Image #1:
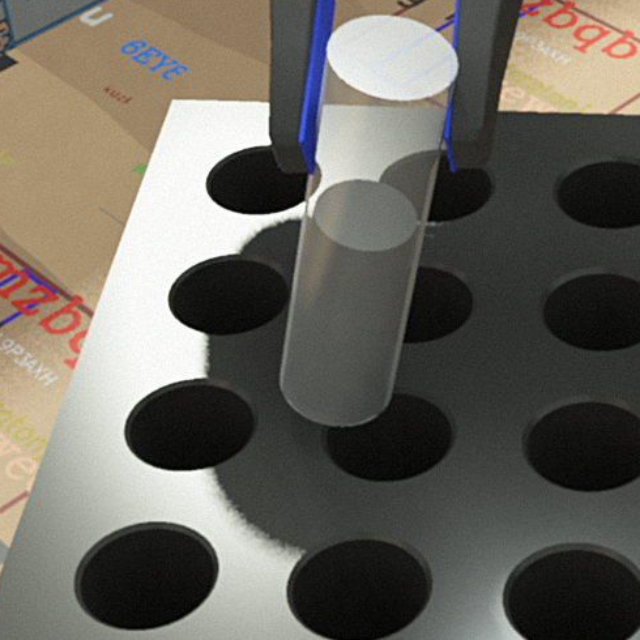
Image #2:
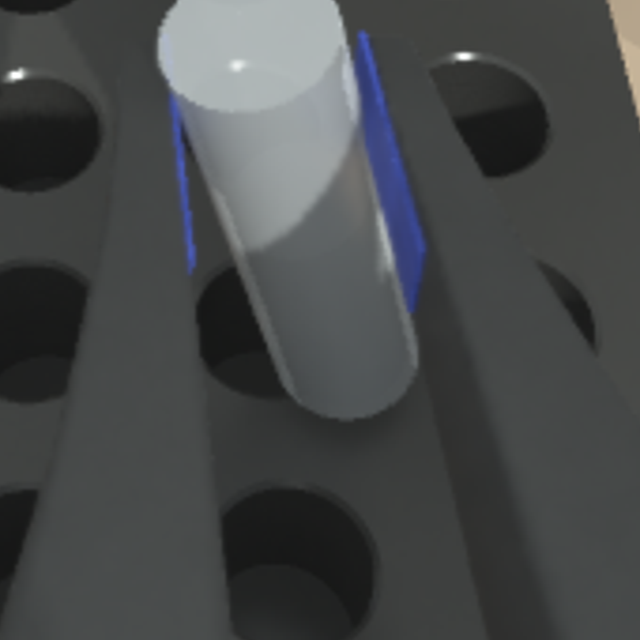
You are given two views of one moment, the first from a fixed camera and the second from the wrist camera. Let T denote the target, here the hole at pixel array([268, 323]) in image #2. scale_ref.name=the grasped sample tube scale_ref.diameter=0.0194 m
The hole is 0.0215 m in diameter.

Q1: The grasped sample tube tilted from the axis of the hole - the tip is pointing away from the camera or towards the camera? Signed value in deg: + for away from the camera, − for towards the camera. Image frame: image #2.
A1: 0
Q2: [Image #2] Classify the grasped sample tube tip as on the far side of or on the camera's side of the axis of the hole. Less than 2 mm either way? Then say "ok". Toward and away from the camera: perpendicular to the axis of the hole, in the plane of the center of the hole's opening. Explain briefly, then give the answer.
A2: Image #2: tip at (347, 356), hole at (268, 323)
Image #1: tip at (335, 387), hole at (388, 432)
Let g be the gap along the axis, d the offset away from image #2's camera, and s the offset to the right in image #2
s ≈ 11.2 mm
In image #2 it looks -3.1 mm out along the axis: 0.44 g + 0.9 d - 0.05 s = -3.1
In image #1 it looks 8.7 mm out along the axis: 0.71 g - 0.64 d + 0.28 s = 8.7
Solving: g = 3.7 mm, d = -4.6 mm
So: Camera's side
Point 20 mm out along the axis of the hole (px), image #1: (380, 346)
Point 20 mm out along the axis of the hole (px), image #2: (274, 257)
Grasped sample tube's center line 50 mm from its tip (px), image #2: (285, 157)
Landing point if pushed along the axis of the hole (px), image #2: (345, 367)
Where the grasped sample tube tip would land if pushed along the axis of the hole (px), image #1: (337, 402)
